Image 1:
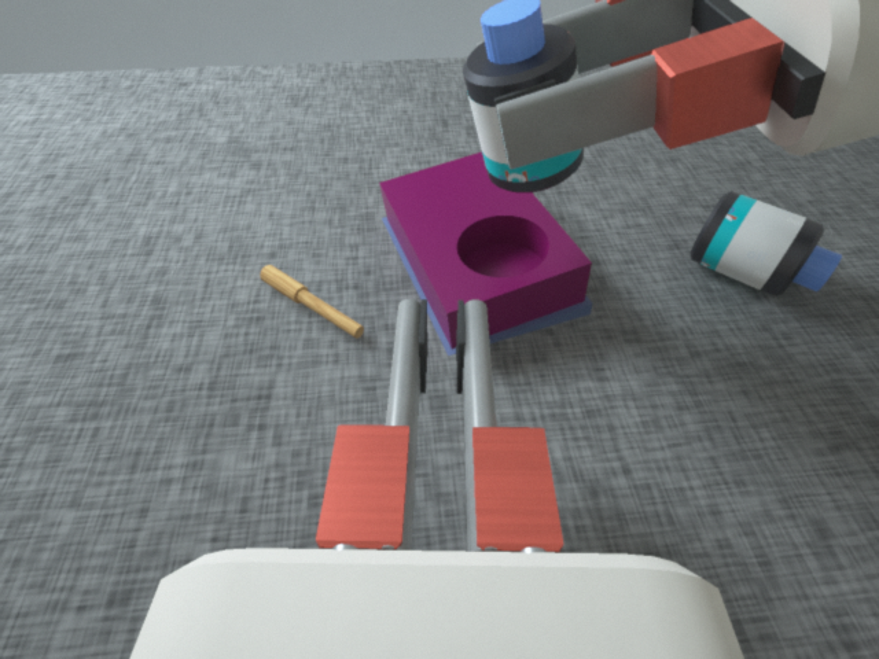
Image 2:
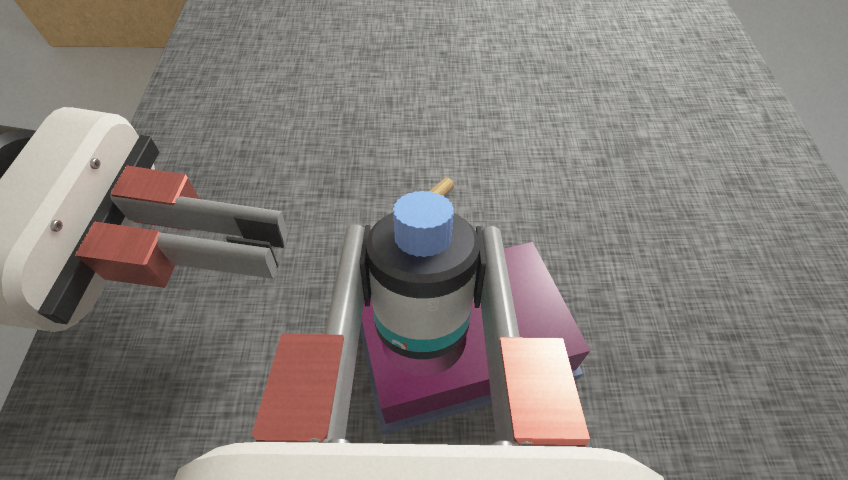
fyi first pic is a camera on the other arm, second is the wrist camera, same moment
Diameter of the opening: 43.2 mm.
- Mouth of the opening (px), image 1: [502, 244]
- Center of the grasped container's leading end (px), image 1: [535, 165]
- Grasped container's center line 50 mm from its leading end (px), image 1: [514, 38]
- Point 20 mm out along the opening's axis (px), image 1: [502, 210]
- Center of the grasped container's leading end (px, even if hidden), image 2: [422, 321]
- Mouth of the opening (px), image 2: [423, 334]
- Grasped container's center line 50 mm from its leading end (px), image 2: [423, 228]
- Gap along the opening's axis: 41 mm
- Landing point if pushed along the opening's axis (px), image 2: [423, 359]
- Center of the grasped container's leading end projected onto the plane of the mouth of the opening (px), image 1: [530, 241]
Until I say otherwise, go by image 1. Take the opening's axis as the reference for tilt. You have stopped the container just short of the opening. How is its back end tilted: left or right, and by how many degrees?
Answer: Left, 10.7°
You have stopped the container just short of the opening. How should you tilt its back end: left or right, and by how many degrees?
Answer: Right, 10.7°
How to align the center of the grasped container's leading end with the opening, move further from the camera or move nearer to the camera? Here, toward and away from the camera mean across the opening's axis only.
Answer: Nearer
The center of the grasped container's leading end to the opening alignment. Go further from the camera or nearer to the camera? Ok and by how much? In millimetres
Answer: Nearer, 2 mm
